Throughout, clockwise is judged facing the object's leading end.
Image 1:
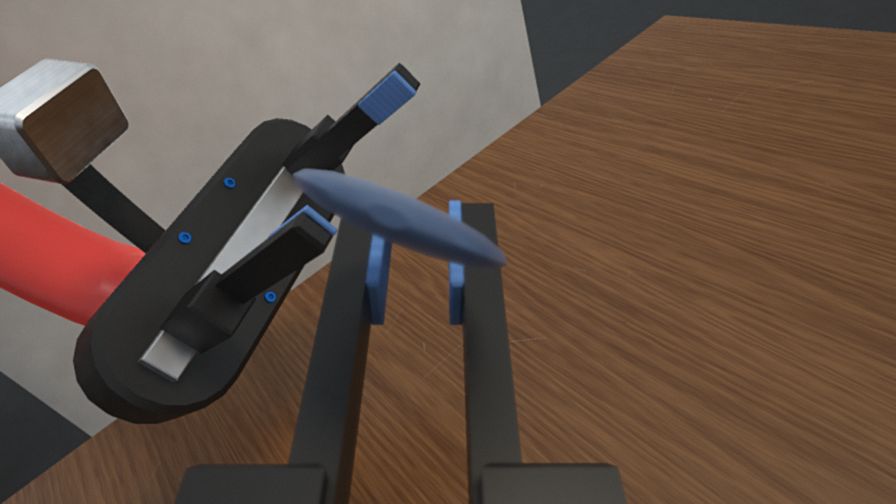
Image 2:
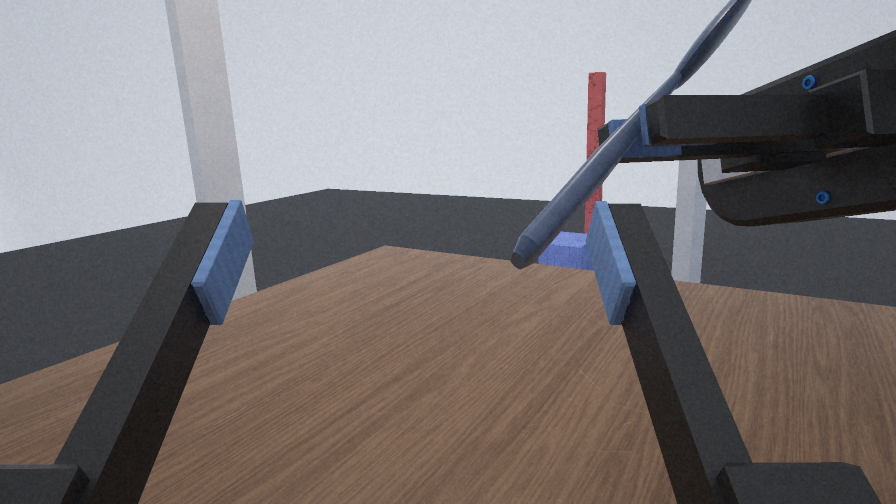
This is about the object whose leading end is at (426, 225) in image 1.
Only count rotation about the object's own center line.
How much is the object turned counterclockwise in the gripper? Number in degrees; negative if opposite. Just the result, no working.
23
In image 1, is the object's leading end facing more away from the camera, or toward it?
away
